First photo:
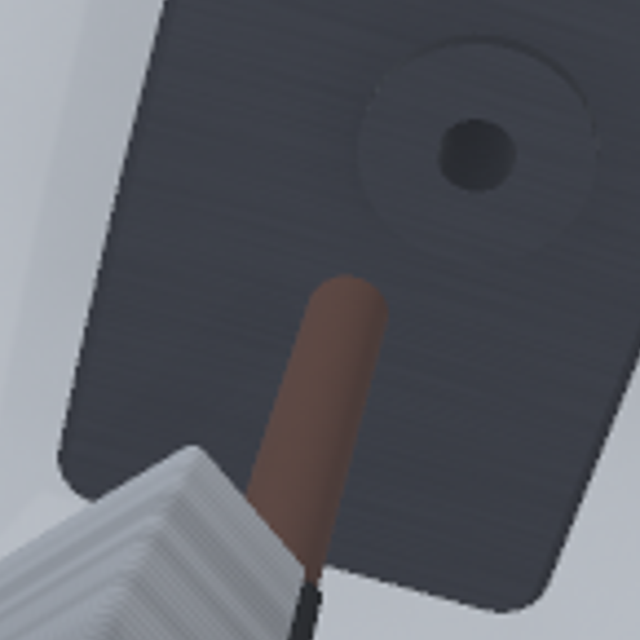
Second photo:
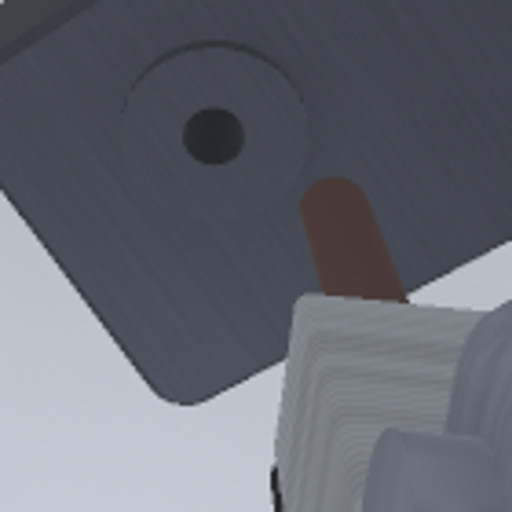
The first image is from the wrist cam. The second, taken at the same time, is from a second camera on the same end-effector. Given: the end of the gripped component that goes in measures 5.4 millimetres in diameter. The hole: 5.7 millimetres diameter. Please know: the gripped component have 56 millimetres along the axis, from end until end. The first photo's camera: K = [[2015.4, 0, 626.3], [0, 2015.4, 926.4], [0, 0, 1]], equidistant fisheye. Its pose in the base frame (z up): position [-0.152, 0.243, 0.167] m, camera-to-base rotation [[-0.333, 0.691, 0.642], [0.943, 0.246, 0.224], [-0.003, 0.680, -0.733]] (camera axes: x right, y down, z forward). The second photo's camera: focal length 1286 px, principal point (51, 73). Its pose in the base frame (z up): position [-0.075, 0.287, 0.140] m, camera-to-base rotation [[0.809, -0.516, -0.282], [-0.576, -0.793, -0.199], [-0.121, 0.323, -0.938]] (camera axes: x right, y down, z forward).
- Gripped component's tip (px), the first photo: (348, 311)
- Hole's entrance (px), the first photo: (476, 155)
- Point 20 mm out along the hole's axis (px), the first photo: (455, 268)
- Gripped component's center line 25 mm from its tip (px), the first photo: (286, 519)
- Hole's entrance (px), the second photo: (213, 136)
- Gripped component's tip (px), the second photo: (334, 208)
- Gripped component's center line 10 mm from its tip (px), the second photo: (352, 263)
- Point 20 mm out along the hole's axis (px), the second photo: (213, 233)
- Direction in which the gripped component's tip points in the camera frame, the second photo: [0.07, -0.30, 0.95]
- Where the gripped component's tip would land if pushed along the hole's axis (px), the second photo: (320, 141)
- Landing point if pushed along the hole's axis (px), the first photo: (371, 228)
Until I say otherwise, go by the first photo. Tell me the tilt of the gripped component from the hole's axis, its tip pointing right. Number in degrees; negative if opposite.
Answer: 1
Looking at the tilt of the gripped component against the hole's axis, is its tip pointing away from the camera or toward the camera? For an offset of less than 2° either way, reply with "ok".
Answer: Toward
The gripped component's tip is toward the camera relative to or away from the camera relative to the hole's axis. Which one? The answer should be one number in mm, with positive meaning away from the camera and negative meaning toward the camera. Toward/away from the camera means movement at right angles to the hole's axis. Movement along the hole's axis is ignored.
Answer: 7.4
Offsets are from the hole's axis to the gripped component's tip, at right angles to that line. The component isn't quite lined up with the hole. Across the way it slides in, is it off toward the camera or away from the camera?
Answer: away
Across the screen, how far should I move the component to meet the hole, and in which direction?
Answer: 6.1 mm to the right
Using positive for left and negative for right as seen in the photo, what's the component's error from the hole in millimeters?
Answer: +6.1 mm
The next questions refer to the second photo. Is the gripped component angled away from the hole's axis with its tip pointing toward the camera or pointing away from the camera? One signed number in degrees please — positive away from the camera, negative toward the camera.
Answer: 1
